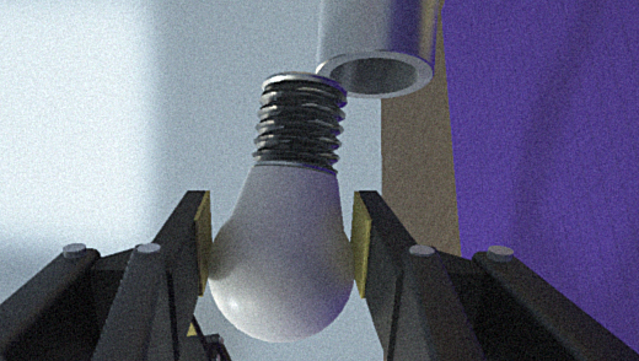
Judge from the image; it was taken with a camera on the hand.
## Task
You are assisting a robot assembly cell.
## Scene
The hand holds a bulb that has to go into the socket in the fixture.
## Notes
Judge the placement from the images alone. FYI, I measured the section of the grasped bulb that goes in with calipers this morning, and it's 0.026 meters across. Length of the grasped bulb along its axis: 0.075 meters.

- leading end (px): x=304, y=87
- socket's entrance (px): x=373, y=77
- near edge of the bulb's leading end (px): x=302, y=71
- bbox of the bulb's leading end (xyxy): [265, 71, 345, 100]
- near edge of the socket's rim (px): x=377, y=57
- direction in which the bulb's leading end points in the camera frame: [0.13, -0.99, 0.00]
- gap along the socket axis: 7 mm
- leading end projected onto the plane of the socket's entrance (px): x=306, y=62
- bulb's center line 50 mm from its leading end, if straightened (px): x=292, y=258
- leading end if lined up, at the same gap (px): x=371, y=101
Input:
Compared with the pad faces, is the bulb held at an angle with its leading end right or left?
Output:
right
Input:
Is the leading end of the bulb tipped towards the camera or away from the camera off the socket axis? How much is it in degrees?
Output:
towards, 3°
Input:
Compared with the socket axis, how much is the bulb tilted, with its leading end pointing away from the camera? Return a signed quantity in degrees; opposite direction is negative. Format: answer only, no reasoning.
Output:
-3
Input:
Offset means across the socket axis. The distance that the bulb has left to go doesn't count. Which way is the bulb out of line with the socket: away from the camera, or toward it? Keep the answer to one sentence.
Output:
It is out of line toward the camera.
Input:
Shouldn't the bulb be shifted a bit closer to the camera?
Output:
No
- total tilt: 4°
